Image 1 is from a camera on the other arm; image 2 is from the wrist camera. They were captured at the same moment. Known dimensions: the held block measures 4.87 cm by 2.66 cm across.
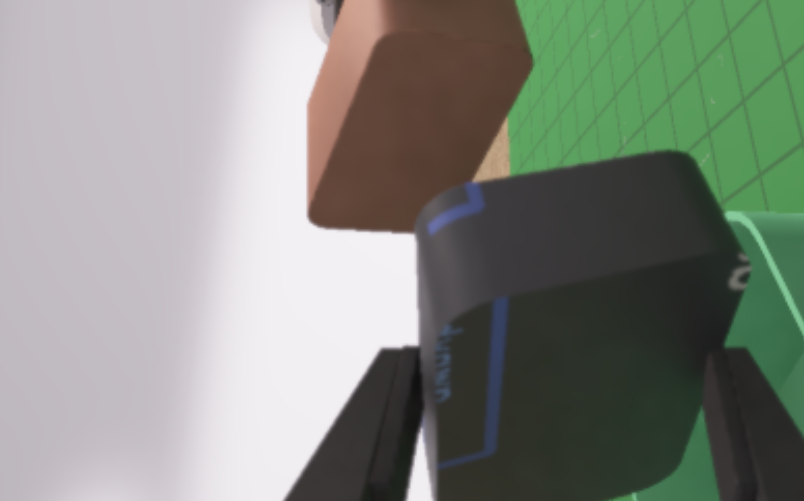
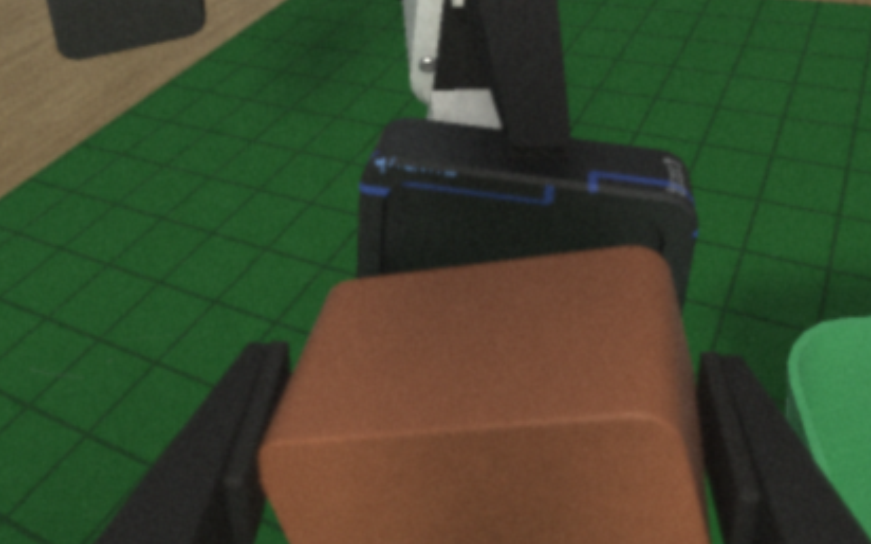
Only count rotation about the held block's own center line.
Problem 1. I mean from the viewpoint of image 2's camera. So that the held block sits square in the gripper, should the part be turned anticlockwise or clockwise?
Clockwise
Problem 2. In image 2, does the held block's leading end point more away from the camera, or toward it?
Away
